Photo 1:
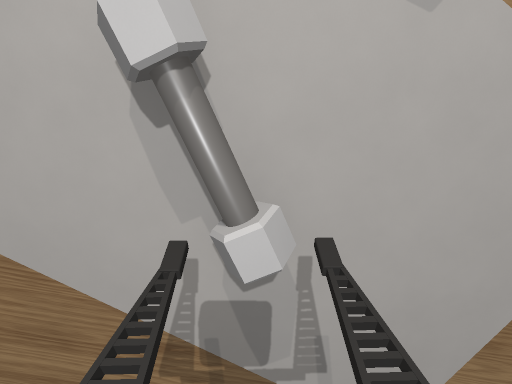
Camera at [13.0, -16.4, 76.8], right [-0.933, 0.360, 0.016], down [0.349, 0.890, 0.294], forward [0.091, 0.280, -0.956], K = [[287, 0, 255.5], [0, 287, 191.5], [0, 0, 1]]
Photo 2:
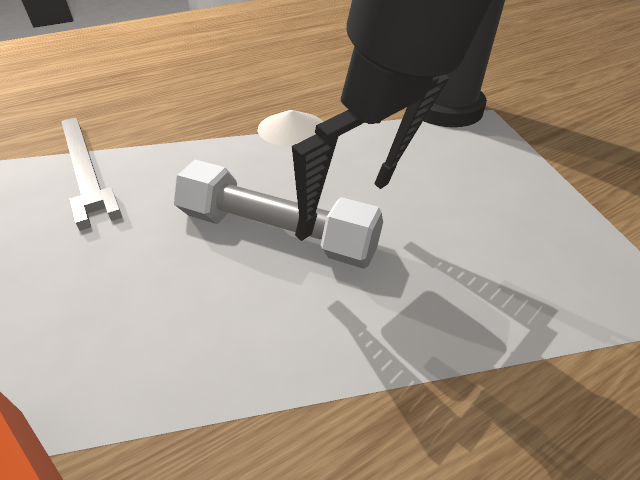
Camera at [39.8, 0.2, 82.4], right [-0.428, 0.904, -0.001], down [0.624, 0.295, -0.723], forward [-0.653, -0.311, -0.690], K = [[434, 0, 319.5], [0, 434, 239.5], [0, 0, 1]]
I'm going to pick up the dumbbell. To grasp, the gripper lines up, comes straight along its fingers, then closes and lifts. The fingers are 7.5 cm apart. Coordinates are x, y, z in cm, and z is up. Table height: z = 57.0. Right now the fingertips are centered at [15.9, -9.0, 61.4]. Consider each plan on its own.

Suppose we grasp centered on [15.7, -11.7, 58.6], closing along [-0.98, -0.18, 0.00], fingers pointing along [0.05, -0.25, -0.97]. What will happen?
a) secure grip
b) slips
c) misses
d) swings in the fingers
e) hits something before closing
d

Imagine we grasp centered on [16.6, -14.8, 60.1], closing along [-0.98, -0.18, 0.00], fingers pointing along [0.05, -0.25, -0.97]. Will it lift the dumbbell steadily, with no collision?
No.

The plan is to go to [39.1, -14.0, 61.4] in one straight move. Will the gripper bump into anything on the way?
Yes
